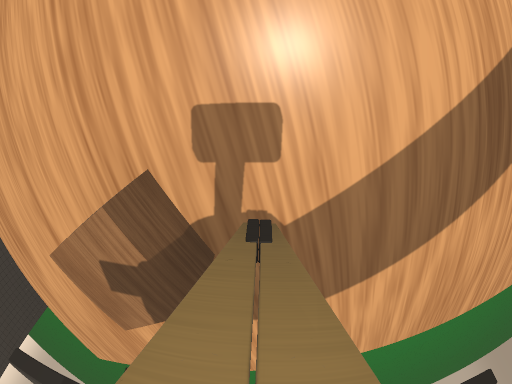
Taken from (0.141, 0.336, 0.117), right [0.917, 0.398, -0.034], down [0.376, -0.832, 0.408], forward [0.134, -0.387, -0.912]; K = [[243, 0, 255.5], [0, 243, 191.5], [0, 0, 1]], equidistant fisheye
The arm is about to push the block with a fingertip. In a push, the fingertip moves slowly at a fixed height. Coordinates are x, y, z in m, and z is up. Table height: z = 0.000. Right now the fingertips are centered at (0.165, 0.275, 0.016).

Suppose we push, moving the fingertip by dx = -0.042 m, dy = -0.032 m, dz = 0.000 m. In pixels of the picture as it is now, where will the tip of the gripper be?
(165, 244)

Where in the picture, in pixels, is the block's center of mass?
(131, 257)

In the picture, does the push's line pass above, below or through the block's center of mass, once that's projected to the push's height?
Through it

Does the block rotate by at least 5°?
No
